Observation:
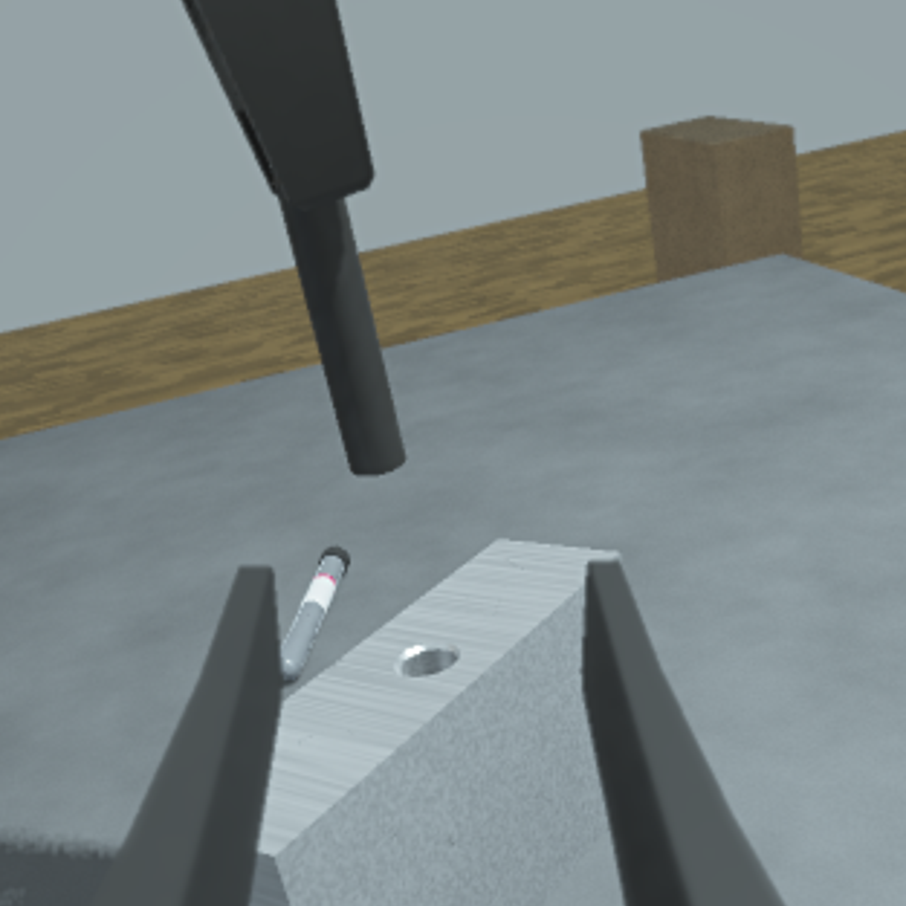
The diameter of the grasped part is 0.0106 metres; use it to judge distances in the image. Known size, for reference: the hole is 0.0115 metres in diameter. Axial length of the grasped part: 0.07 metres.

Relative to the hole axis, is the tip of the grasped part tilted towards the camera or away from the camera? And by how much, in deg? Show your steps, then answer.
If it were straight, the grasped part would be seen about 72° from end-on
It's seen about 65° from end-on
Its tail end leans 72 - 65 = 7° towards the camera, so its tip points away from the camera
Answer: 7 degrees away
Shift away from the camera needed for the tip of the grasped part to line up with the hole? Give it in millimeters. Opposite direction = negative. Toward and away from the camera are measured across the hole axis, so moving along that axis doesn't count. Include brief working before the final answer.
Tip at [378, 463], hole at [427, 659]
Gap along the axis ≈ 41.2 mm
Pushed straight in, it lands at [424, 658]
Its miss has a component of 1.8 px away from the camera
Scale that way ≈ 2.34 px/mm
Offset = 1.8 / 2.34 = 0.8 mm
Answer: -0.8
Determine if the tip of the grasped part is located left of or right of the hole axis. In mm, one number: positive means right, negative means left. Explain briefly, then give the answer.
Tip at [378, 463], hole at [427, 659]
Gap along the axis ≈ 41.2 mm
Pushed straight in, it lands at [424, 658]
Its miss has a component of 2.4 px left
Scale that way ≈ 5.1 px/mm
Offset = 2.4 / 5.1 = 0.5 mm
Answer: -0.5
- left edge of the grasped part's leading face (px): [349, 469]
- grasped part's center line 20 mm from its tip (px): [352, 360]
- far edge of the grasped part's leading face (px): [375, 451]
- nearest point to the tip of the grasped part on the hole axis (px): [380, 463]
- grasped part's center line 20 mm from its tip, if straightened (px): [352, 356]
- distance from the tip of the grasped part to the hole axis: 0.9 mm
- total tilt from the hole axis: 6 degrees
